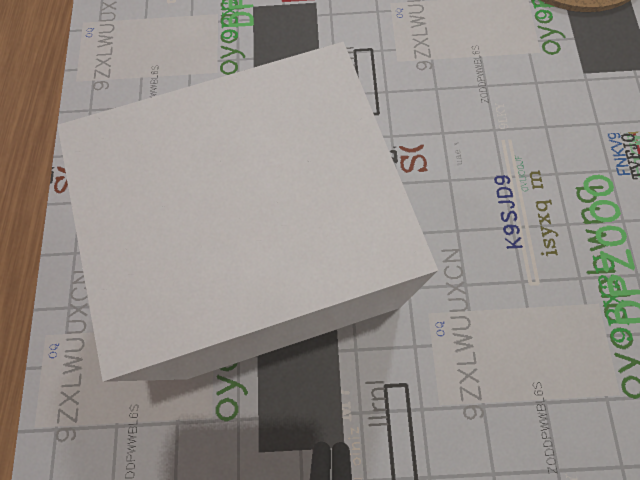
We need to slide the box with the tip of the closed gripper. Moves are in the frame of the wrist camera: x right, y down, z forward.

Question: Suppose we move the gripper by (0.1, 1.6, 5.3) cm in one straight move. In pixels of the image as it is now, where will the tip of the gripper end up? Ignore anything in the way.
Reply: (331, 448)

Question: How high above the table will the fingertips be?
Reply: 1.5 cm

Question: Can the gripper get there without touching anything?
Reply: Yes.
